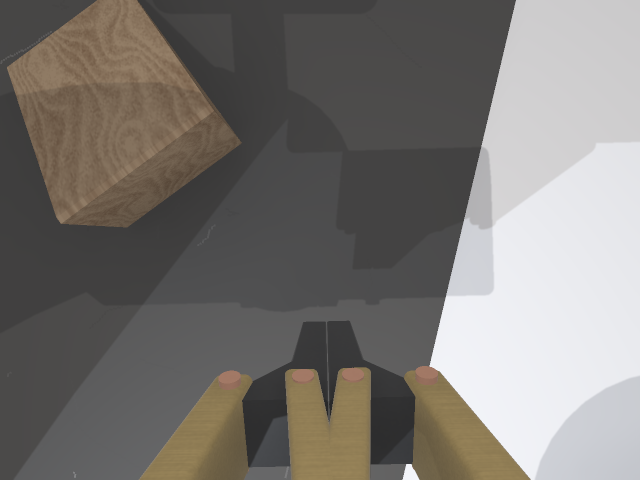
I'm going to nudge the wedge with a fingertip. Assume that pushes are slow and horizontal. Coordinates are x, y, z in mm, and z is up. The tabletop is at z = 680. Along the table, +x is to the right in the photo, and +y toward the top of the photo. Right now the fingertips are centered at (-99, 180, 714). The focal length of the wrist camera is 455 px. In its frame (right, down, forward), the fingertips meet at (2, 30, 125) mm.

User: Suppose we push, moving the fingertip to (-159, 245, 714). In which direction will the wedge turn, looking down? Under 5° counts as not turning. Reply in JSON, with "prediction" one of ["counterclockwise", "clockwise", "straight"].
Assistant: {"prediction": "straight"}

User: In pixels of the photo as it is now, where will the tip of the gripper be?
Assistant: (108, 111)
